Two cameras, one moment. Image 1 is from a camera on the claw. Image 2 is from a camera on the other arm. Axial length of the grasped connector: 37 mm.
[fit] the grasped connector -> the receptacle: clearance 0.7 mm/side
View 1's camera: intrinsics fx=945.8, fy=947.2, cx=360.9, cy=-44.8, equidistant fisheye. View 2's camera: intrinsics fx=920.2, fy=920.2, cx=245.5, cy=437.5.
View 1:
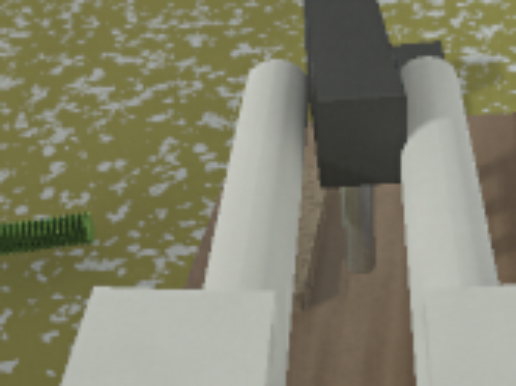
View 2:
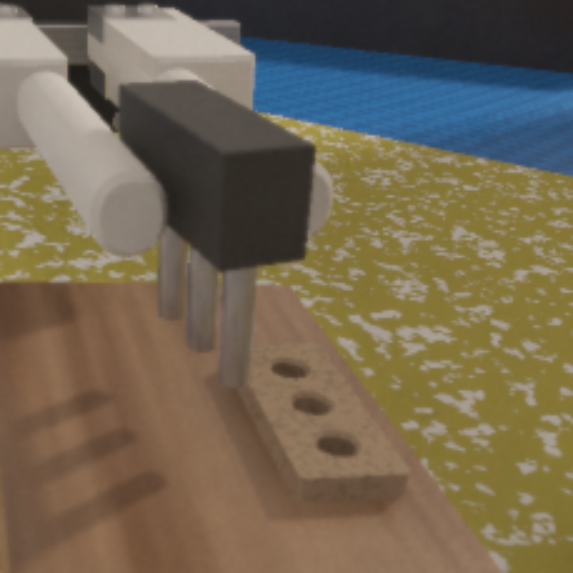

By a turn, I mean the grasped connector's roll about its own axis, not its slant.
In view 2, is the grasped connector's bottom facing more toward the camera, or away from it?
Away
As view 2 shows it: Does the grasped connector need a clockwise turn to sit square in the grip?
Yes
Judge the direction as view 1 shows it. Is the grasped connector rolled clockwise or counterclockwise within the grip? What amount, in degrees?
6 degrees counterclockwise
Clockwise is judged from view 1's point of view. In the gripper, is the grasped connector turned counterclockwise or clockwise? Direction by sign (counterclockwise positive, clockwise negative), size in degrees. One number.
6
